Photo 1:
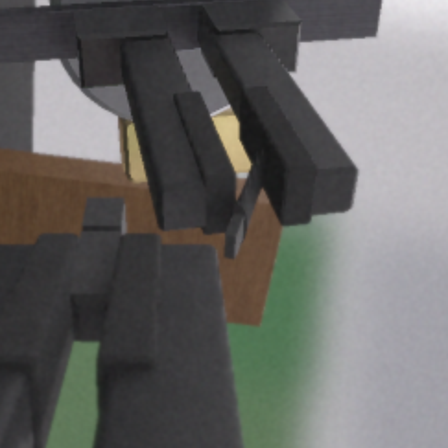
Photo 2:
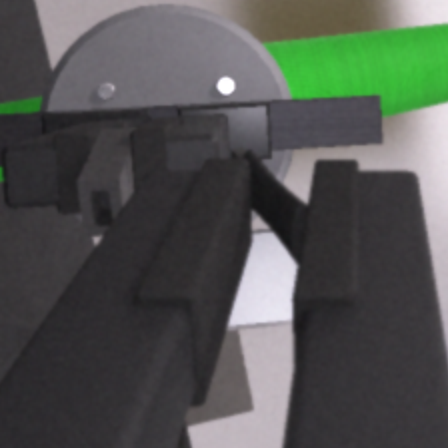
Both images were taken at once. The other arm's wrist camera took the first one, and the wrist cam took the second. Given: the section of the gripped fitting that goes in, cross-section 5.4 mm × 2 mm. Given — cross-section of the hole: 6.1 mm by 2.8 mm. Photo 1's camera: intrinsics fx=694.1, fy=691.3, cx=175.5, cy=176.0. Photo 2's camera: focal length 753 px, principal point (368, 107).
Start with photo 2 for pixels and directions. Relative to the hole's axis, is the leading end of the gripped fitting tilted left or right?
Left
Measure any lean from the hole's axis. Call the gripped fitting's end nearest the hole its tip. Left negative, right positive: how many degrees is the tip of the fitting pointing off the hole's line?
-16°
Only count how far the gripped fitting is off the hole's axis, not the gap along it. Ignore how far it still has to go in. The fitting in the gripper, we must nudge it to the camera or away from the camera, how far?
Away from the camera, 11.1 mm.
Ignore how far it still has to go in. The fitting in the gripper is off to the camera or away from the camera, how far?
To the camera, 11.1 mm.
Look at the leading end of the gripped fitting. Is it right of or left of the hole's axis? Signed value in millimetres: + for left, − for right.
-18.8
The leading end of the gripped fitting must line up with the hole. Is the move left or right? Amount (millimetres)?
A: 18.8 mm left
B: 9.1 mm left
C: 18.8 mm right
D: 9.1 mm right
A
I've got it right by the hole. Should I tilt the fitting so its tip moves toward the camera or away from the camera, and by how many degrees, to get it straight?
Tip toward the camera, 6°
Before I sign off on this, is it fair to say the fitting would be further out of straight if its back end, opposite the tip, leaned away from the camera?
No
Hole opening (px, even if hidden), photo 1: (107, 220)
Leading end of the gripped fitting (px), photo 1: (229, 247)
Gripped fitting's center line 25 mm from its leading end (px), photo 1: (257, 175)
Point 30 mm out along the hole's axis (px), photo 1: (119, 131)
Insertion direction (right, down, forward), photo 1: [0.00, 0.56, -0.83]
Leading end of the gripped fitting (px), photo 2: (237, 164)
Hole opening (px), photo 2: (101, 208)
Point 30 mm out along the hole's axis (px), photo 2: (59, 323)
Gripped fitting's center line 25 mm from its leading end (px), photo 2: (295, 228)
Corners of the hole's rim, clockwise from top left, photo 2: (89, 191), (109, 190), (113, 225), (94, 227)
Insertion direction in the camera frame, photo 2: [-0.17, -0.32, 0.93]
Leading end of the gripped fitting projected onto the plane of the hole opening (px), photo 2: (237, 162)
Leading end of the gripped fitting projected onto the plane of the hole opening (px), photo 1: (230, 248)
